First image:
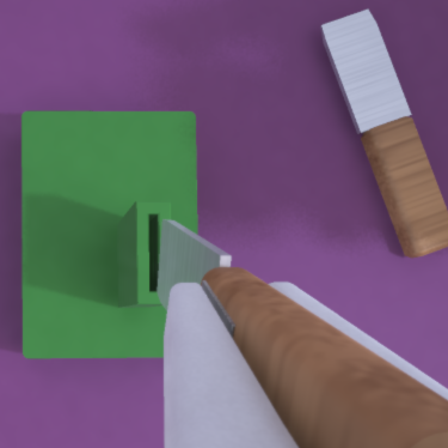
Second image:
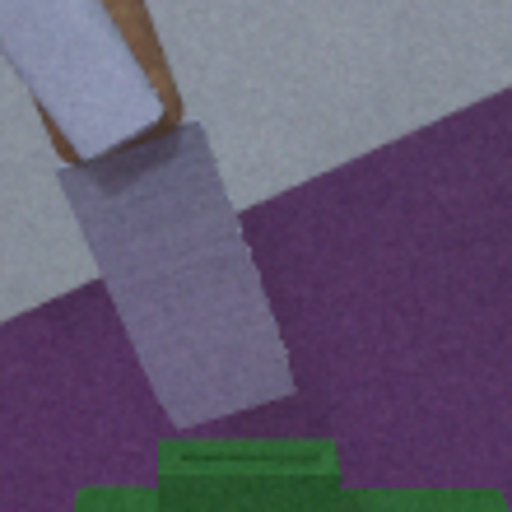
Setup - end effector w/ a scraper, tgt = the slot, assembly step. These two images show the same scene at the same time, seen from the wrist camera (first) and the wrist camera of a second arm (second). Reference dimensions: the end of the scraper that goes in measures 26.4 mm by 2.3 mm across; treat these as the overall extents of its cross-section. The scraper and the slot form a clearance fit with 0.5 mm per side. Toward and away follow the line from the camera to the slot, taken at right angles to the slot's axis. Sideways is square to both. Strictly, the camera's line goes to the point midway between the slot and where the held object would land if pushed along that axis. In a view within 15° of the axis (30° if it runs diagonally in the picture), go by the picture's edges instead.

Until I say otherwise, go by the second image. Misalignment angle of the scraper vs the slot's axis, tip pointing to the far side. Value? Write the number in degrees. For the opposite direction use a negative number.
1
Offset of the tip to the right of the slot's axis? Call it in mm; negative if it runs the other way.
-2.9
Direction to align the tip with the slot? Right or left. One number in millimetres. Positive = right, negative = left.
2.9
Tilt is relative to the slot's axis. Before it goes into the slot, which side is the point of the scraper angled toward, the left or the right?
It's angled toward the right.
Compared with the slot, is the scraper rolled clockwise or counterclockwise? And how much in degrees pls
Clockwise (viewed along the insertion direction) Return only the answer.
0°
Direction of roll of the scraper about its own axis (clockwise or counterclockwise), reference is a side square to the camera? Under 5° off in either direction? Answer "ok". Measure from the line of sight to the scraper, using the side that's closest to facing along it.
Clockwise
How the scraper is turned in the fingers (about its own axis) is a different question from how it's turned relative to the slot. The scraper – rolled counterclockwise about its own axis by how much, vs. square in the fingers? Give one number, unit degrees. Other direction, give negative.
0
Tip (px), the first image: [161, 256]
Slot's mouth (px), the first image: [154, 252]
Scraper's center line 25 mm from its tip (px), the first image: [181, 277]
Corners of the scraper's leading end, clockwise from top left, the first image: [162, 219], [165, 219], [160, 292], [156, 292]
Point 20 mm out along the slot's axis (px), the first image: [169, 243]
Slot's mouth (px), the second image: [249, 455]
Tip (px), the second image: [235, 410]
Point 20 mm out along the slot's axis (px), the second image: [252, 368]
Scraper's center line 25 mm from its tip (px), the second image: [190, 300]
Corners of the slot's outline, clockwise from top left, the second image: [181, 451], [315, 451], [317, 460], [181, 460]
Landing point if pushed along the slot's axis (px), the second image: [234, 455]
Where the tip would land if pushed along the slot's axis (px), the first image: [153, 260]
